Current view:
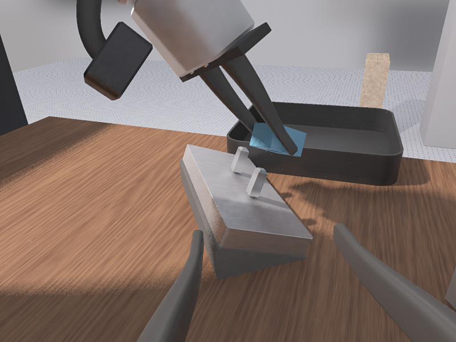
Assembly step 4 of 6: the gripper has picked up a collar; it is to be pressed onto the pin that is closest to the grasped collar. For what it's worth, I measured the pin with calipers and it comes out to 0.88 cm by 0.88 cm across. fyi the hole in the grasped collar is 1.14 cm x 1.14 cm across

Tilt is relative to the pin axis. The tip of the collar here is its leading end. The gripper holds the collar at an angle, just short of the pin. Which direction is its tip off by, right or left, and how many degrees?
Right, 9 degrees
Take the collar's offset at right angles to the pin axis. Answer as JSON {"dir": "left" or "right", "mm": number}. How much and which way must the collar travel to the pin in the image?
{"dir": "left", "mm": 3.7}
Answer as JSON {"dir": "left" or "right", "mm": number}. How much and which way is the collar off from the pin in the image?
{"dir": "right", "mm": 3.7}
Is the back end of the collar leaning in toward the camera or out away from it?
away
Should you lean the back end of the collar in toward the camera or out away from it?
toward
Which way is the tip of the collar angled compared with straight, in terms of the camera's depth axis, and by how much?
Toward the camera, 18°
